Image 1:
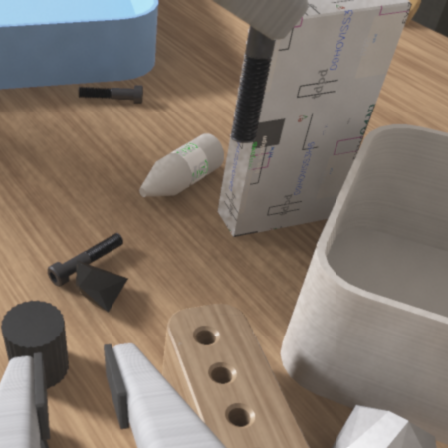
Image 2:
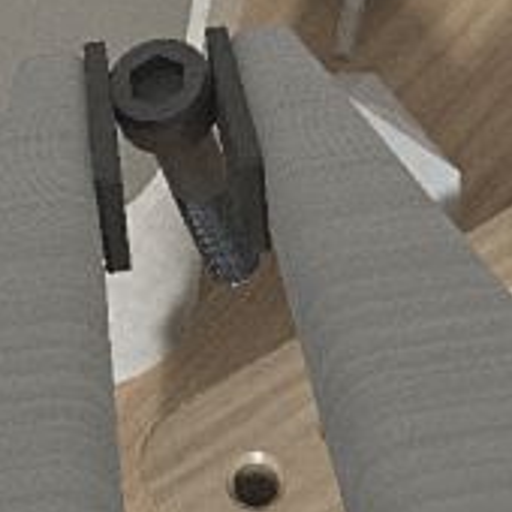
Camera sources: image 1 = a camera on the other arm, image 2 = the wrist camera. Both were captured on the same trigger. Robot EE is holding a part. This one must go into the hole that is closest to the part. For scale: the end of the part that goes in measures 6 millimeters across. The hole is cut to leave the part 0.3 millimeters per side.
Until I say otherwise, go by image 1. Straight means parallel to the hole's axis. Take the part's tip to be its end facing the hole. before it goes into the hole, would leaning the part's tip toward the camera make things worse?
yes

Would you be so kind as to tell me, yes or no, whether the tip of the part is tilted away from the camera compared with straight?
No

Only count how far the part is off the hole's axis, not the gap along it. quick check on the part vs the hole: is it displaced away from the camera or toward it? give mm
away from the camera, 2.3 mm

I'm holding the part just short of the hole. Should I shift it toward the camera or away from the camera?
I should shift it toward the camera.
